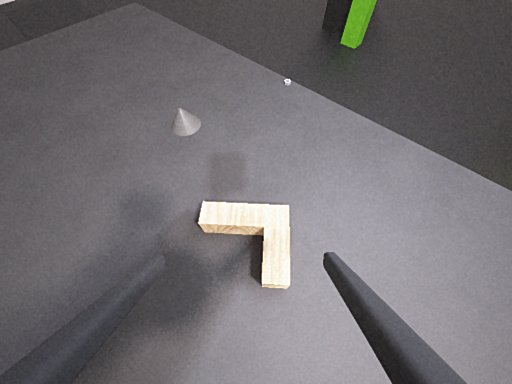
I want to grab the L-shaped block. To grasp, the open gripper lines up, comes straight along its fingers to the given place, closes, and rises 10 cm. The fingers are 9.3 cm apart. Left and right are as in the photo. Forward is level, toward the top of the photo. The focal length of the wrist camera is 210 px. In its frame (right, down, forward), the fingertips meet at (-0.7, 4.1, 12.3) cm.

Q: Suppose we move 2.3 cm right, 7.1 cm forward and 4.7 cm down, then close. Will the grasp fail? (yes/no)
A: yes
